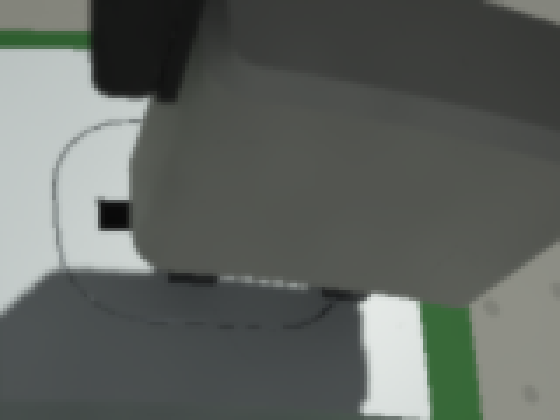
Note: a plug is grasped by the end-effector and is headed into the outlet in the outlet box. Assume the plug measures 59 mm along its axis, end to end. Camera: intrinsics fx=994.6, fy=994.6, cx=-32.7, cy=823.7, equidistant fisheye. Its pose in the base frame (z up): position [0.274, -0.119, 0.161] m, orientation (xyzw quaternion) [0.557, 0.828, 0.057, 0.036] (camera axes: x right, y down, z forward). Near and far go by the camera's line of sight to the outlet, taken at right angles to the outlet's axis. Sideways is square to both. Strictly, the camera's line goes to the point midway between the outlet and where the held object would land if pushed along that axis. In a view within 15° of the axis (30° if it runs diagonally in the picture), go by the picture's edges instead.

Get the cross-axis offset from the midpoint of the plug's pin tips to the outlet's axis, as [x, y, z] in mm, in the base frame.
[-5.0, -11.3, 0.0]
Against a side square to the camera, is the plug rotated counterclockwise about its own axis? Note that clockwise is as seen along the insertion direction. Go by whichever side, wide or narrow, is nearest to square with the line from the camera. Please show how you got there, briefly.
Across its tip, its midline runs from (167, 271) to (361, 292)
Square to the camera, that would run from (183, 221) to (348, 342)
So it's rolled about 36° counterclockwise
Final answer: Yes
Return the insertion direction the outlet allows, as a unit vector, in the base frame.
[0.00, 0.00, -1.00]
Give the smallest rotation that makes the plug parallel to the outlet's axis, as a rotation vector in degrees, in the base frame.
[0, 0, 0]
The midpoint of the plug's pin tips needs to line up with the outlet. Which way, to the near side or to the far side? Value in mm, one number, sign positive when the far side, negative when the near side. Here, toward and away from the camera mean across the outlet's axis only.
+3.2
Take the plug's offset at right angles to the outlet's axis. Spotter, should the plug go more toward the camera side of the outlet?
No
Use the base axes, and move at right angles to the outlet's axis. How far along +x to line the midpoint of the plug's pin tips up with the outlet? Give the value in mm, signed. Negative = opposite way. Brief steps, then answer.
Move right ≈ -11.9 mm, along [0.15, 0.99, 0.00]
Move to the far side ≈ 3.2 mm, along [-0.99, 0.15, 0.00]
x: -11.9 × 0.15 + 3.2 × -0.99 = -5.0 mm
Final answer: -5.0
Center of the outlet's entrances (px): (203, 219)
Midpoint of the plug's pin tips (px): (267, 280)
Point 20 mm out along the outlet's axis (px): (239, 151)
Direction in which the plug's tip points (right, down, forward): [0.00, -0.13, 0.99]
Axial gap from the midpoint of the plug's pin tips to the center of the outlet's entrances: 0.1 mm
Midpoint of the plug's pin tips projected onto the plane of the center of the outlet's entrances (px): (266, 280)
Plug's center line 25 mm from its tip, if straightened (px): (326, 202)
